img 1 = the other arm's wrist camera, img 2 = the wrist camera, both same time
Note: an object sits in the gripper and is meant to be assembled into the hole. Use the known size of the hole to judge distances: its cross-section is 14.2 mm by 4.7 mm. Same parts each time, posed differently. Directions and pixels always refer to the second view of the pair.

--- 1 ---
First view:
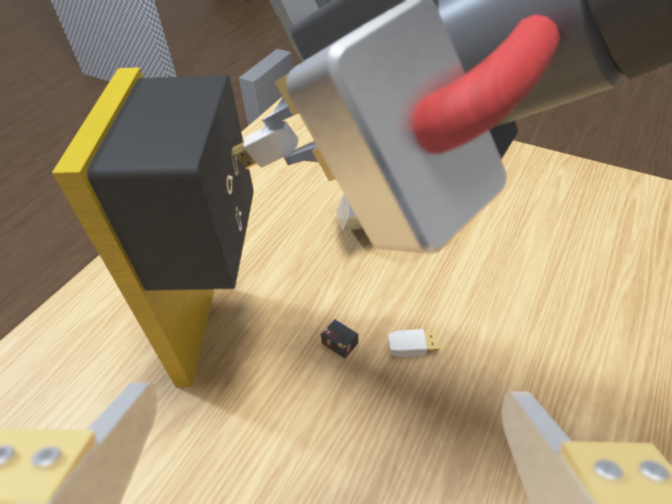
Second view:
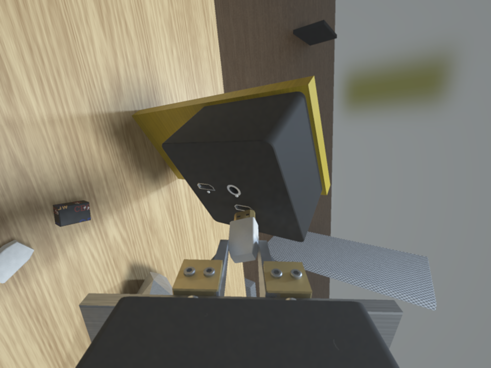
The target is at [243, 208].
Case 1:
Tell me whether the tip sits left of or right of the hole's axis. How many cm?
Right, 0.20 cm

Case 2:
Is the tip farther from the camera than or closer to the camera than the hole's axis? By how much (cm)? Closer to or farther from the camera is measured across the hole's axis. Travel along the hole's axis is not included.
Closer, 0.11 cm

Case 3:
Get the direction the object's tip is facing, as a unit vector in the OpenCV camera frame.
[0.01, -0.65, 0.76]

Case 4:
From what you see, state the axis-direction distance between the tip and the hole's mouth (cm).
0.33 cm

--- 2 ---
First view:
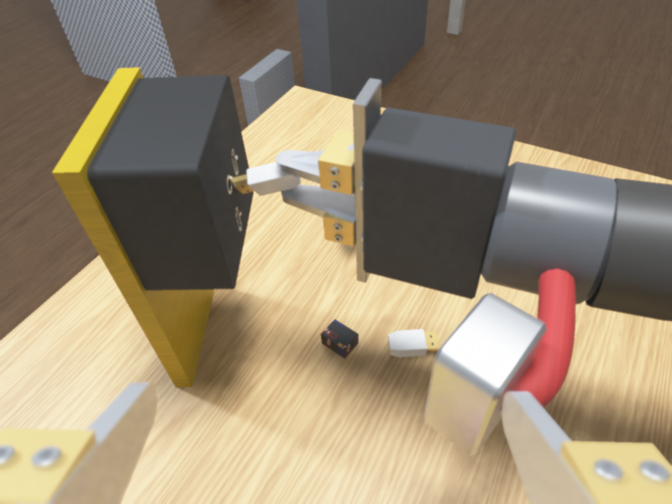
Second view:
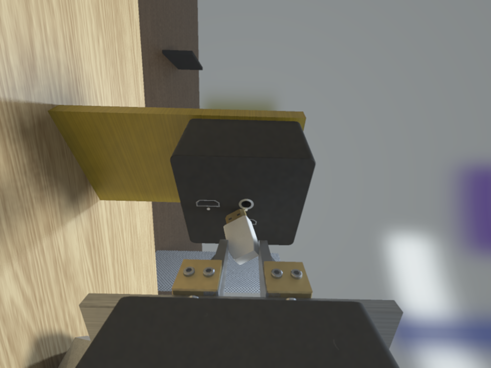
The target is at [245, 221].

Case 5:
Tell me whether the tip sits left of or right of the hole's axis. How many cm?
Left, 0.79 cm

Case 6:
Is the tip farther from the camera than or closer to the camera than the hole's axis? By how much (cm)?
Closer, 1.03 cm

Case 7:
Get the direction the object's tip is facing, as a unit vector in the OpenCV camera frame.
[-0.24, -0.63, 0.74]

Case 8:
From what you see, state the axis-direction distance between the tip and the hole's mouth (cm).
0.19 cm

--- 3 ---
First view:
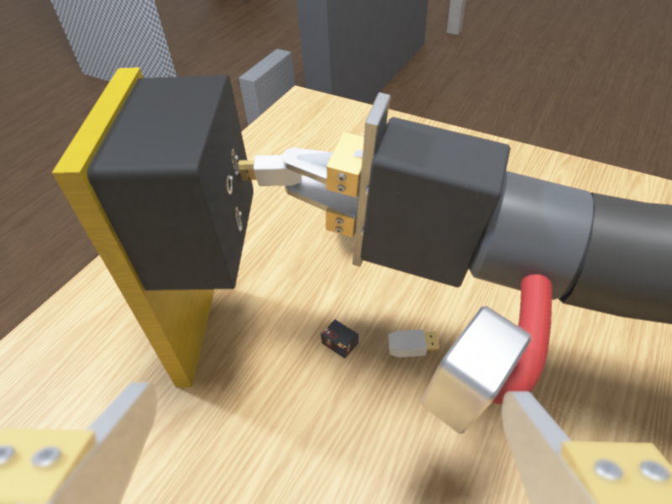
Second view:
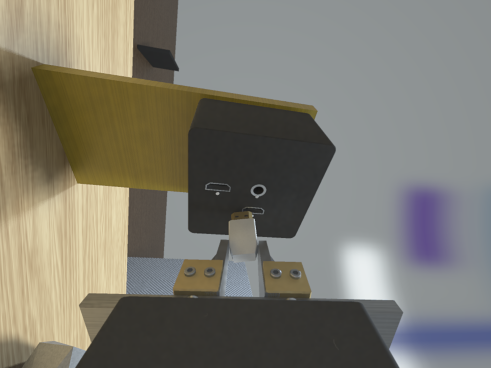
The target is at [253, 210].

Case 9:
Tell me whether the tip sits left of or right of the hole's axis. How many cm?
Left, 0.81 cm

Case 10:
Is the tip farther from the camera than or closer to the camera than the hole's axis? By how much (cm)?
Farther, 0.06 cm

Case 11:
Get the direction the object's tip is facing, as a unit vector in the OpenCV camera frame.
[-0.06, -0.62, 0.78]

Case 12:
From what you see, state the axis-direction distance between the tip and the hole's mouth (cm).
0.15 cm

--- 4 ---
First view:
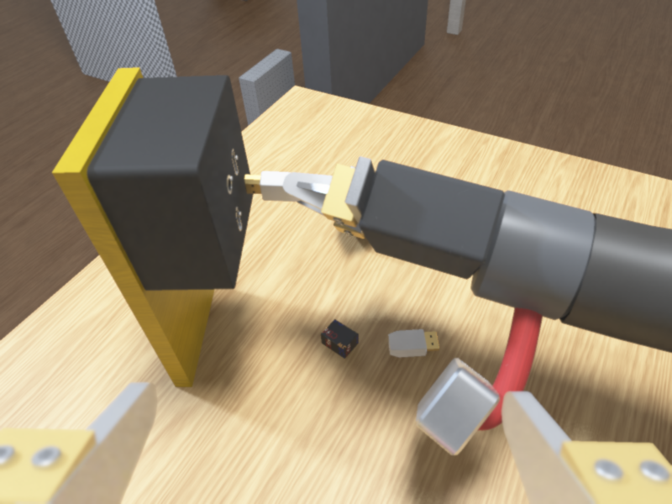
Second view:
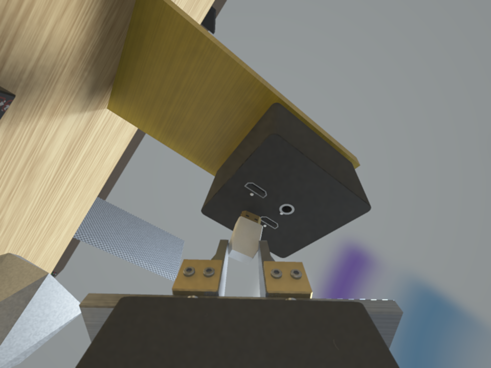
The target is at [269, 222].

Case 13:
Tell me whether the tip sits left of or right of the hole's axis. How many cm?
Left, 1.28 cm

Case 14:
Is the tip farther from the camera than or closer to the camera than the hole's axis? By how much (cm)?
Closer, 0.86 cm

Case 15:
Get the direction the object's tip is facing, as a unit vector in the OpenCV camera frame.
[0.21, -0.58, 0.79]

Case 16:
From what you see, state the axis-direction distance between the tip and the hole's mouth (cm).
0.35 cm

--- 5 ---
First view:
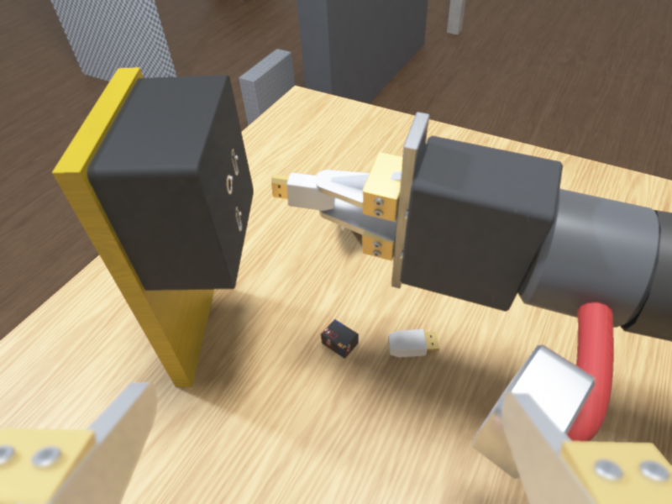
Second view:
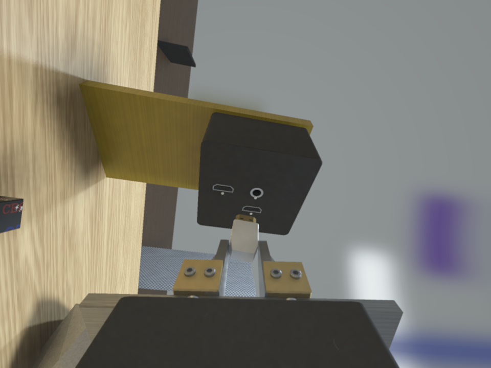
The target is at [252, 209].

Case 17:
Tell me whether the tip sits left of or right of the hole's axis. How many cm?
Left, 0.46 cm

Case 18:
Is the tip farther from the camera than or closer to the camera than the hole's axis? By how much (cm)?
Closer, 1.36 cm

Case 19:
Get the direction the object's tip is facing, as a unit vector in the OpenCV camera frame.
[0.06, -0.50, 0.87]

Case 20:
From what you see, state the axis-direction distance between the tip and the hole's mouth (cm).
2.12 cm
